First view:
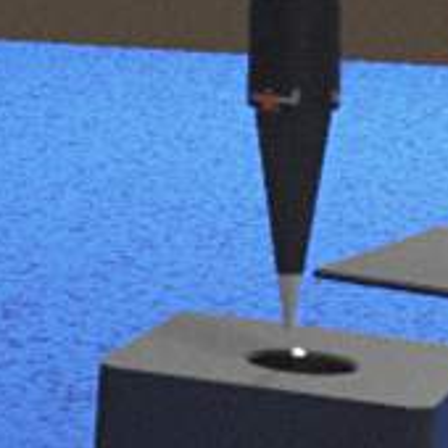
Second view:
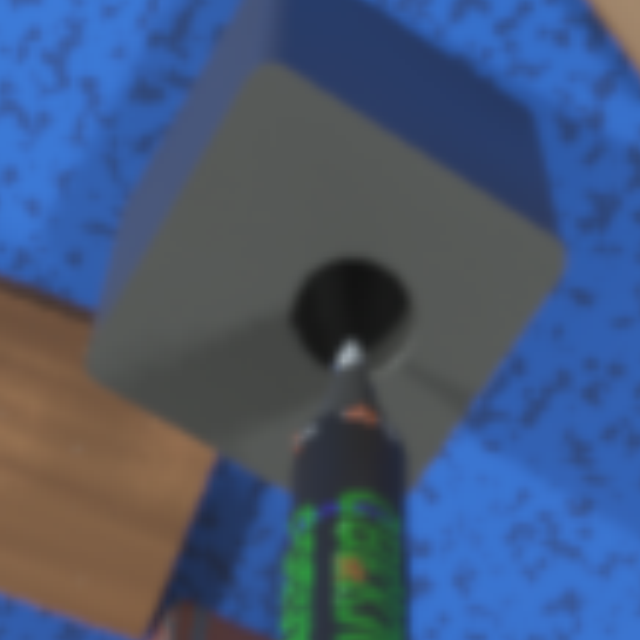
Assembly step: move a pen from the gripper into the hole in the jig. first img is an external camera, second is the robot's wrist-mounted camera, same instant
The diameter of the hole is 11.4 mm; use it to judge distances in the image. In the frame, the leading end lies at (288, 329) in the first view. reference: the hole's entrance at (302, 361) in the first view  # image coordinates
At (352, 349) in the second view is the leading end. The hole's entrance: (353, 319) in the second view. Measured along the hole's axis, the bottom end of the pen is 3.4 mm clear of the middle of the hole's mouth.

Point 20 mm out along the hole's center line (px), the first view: (314, 170)
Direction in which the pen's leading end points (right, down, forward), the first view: [-0.02, 1.00, -0.01]
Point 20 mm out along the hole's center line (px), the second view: (353, 401)
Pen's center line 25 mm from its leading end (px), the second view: (349, 470)
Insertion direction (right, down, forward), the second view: [-0.01, -0.56, 0.83]
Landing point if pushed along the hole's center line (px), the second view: (352, 336)
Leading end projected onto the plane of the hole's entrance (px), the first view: (286, 361)
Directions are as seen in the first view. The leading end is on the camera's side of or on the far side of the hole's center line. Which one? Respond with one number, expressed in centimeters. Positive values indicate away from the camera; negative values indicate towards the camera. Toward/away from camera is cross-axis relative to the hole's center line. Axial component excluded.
-0.04
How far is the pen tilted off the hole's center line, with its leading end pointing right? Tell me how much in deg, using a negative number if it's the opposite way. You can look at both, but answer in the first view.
+2
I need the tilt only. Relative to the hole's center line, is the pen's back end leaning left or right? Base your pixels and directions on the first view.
Left
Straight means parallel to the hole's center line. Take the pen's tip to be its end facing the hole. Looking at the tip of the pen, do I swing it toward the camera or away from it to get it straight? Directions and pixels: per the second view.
Away
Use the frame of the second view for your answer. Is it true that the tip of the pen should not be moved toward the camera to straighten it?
Yes
